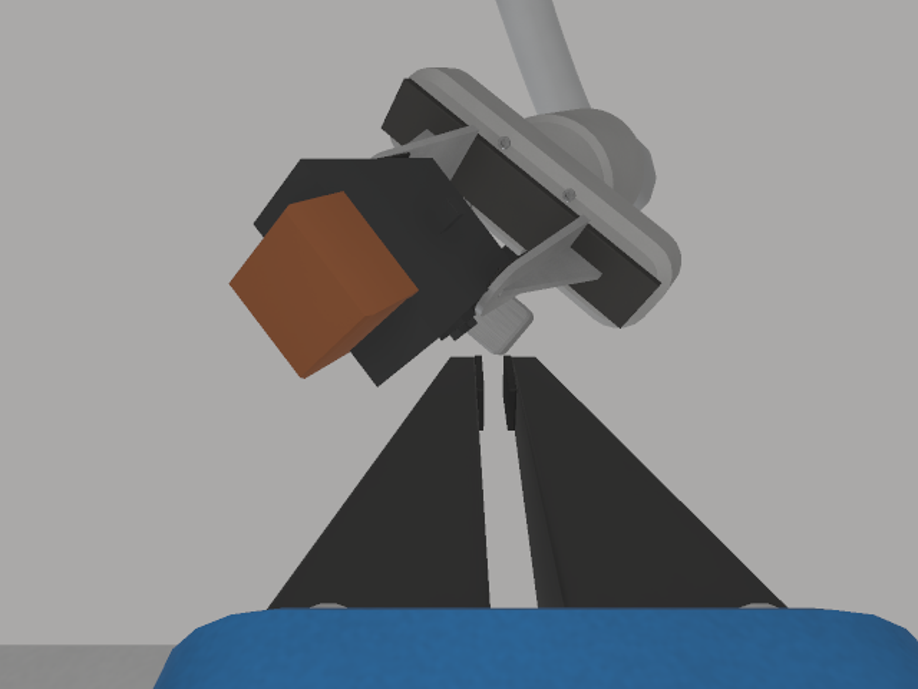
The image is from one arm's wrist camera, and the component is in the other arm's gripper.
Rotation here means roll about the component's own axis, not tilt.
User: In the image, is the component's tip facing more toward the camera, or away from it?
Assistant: toward
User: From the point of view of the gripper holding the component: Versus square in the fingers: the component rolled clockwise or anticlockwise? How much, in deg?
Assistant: anticlockwise, 13.7°
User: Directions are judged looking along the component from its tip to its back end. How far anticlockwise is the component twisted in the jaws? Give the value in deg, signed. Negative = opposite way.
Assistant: -13.7
